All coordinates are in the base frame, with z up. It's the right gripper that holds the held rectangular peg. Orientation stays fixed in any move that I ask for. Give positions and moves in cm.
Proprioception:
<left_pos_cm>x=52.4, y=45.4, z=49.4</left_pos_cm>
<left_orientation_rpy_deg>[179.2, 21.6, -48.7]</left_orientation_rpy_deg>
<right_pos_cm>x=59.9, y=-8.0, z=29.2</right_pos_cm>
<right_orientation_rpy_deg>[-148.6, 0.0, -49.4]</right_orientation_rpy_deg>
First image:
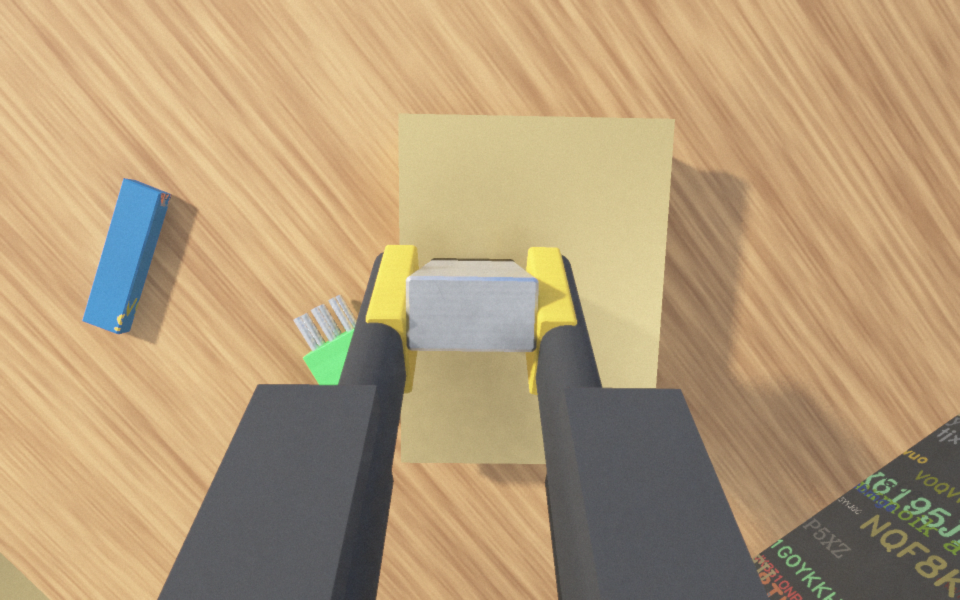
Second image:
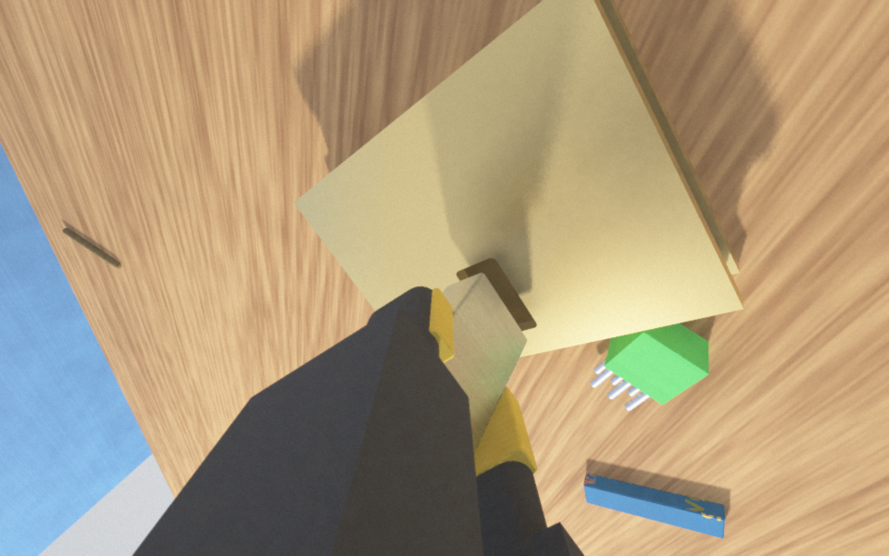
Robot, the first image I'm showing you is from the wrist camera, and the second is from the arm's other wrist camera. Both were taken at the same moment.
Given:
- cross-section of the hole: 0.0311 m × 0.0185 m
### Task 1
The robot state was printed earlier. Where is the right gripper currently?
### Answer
x=59.9, y=-8.0, z=29.2
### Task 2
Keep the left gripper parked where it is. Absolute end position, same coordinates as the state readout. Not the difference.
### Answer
x=52.4, y=45.4, z=49.4
